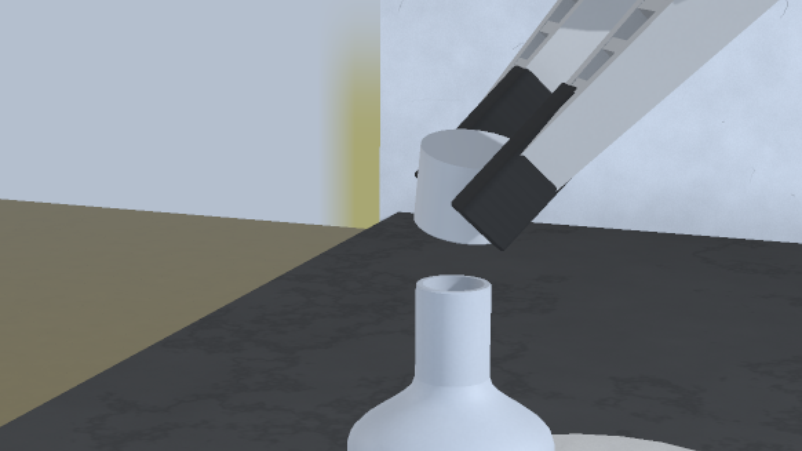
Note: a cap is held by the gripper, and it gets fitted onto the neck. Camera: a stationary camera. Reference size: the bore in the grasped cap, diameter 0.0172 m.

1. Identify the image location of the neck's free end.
(453, 283)
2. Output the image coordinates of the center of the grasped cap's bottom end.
(465, 222)
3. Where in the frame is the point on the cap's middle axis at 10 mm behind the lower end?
(470, 178)
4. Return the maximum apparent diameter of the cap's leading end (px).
104 px
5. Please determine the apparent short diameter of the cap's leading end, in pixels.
42 px
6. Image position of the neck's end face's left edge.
(415, 282)
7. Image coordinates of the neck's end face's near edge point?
(453, 292)
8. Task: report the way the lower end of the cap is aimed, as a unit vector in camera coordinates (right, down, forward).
[-0.12, 0.89, 0.44]
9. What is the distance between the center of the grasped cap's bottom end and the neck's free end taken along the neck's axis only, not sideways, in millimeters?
10.8 mm
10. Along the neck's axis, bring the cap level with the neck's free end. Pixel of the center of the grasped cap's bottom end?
(464, 273)
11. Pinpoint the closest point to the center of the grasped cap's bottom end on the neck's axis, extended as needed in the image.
(454, 231)
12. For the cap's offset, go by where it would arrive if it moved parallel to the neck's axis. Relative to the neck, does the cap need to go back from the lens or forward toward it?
Forward toward the lens, 8.7 mm.
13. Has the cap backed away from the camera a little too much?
Yes
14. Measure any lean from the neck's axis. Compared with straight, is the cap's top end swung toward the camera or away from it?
The top end is swung toward the camera.
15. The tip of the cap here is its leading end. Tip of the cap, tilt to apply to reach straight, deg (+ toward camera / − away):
12.6°
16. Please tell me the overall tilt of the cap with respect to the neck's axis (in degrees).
13.5°
